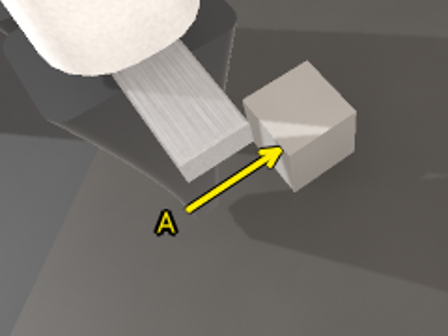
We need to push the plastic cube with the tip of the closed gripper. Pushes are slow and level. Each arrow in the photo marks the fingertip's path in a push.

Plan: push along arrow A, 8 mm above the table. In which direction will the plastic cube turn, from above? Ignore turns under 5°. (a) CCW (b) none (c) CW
b
